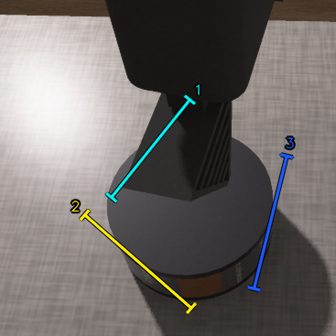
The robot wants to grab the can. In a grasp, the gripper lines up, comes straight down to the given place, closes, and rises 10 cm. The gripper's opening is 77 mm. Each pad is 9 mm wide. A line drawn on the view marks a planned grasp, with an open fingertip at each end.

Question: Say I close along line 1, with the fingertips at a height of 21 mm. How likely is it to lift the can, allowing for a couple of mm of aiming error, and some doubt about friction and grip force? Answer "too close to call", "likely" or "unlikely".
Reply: unlikely
